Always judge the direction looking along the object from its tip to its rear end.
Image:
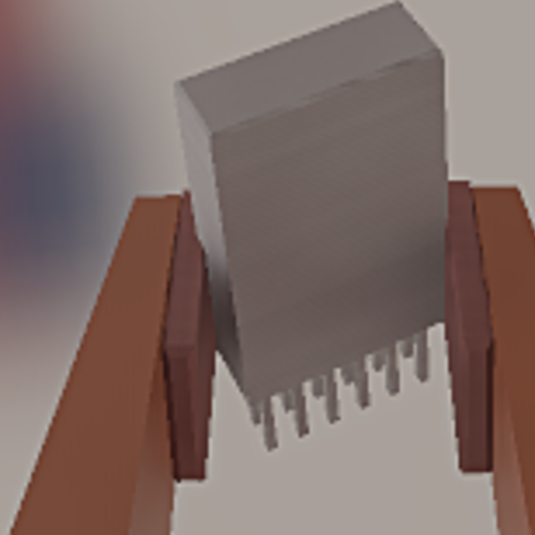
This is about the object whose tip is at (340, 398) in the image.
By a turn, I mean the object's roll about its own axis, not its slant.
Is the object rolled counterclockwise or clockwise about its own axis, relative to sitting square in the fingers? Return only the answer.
Clockwise
